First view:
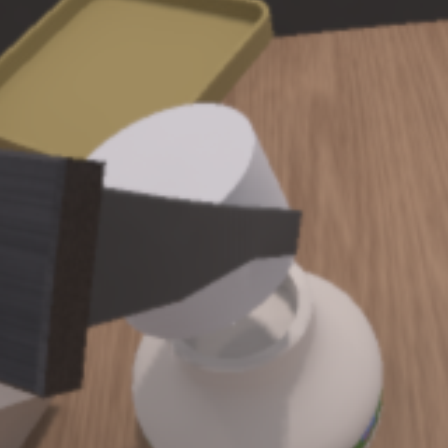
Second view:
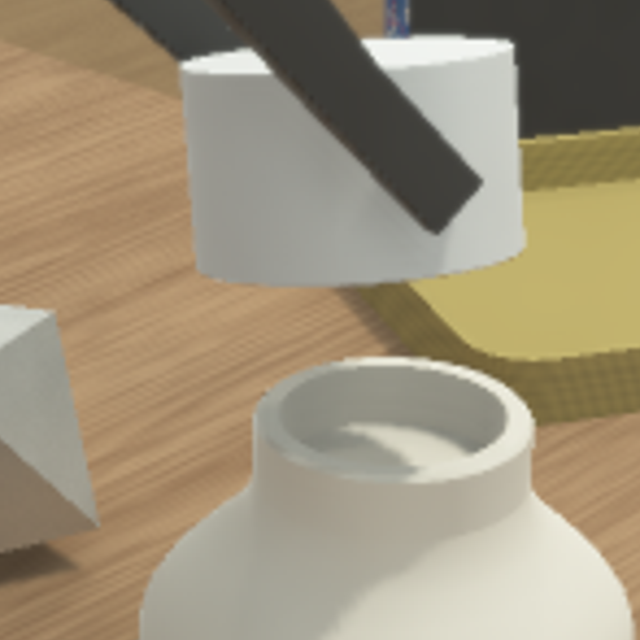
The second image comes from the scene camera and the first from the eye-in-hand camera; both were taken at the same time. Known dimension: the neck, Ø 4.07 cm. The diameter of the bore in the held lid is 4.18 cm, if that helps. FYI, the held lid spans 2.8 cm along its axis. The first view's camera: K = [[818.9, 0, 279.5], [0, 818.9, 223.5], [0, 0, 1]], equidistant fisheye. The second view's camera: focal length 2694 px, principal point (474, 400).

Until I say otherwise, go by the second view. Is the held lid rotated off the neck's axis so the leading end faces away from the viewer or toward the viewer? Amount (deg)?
Toward, 13°
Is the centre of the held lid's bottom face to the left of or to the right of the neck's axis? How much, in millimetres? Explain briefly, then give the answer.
Leading end at (360, 257), neck at (393, 413)
Gap along the axis ≈ 25.4 mm
Pushed straight on, it lands at (356, 420)
Its miss has a component of 37.4 px to the left
Scale that way ≈ 6.92 px/mm
Offset = 37.4 / 6.92 = 5.4 mm
Final answer: Left, 5.4 mm
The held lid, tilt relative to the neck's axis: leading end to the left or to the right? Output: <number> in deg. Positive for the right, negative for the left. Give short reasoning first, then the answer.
Leading end at (360, 257)
10 mm back along its center line: (355, 186)
If it were straight, that would be at (362, 190)
The difference has a component of 6.6 px to the left
At about 7.2 px/mm, that's 6.6 / 7.2 = 0.9 mm
Its upper end leans asin(0.9 / 10) = 5° that way, so its leading end points to the right
Final answer: 5
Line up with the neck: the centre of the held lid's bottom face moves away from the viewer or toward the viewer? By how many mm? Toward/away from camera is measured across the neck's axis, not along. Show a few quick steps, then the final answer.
The second view: leading end at (360, 257), neck at (393, 413)
The first view: leading end at (205, 261), neck at (234, 303)
Let g be the gap along the axis, d the offset away from the second view's camera, and s the offset to the right in the second view
s ≈ -5.4 mm
In the second view it looks 21.8 mm out along the axis: 0.9 g + 0.44 d = 21.8
In the first view it looks 11.5 mm out along the axis: 0.59 g + 0.73 d + 0.35 s = 11.5
Solving: g = 25.2 mm, d = -2.0 mm
Final answer: Away, 2.0 mm
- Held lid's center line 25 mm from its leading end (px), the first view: (159, 183)
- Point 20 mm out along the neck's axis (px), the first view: (221, 256)
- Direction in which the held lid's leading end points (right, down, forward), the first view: [0.34, 0.69, 0.64]
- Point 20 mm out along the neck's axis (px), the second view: (397, 287)
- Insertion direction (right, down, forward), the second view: [-0.04, 0.90, 0.43]
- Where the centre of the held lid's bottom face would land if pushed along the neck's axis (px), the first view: (224, 321)
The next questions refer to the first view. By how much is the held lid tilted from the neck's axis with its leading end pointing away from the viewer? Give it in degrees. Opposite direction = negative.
-10
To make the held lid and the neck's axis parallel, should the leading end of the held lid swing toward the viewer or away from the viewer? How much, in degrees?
Away, 10°
